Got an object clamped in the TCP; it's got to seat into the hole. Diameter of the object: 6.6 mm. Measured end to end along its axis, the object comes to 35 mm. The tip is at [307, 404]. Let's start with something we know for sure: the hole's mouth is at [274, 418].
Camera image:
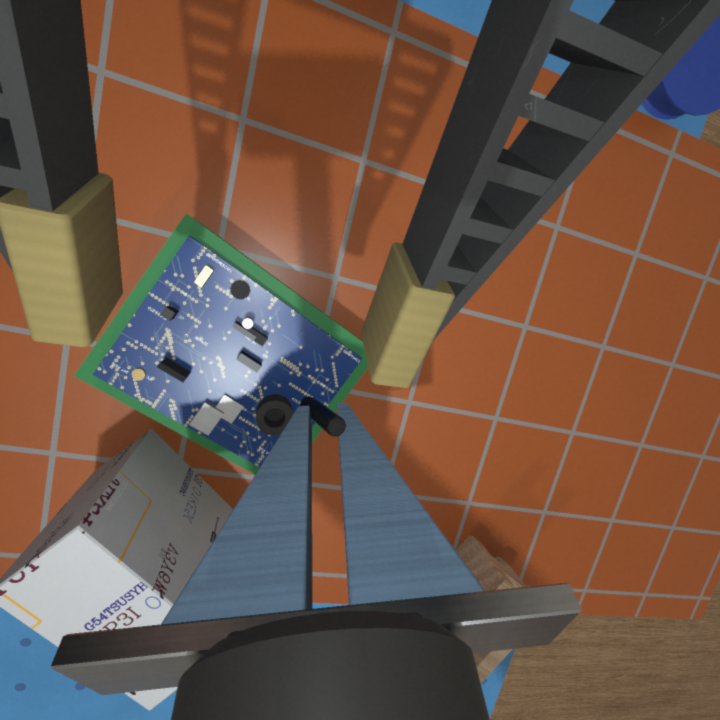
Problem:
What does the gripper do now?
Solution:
Tilt the object's rear end 10.6 deg left and 5.2 deg farther from the camera, pivoting on its tip. Move the object 13.5 mm left and 4.4 mm farther from the camera. Then push it straight in.
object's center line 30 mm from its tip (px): [331, 422]
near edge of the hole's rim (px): [273, 408]
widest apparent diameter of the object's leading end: 14 px
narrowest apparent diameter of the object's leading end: 13 px
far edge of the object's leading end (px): [308, 410]
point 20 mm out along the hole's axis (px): [275, 438]
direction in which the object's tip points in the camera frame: [-0.38, -0.10, 0.92]
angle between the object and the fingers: 36.8 deg
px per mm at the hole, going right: 2.6
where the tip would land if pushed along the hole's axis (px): [307, 402]
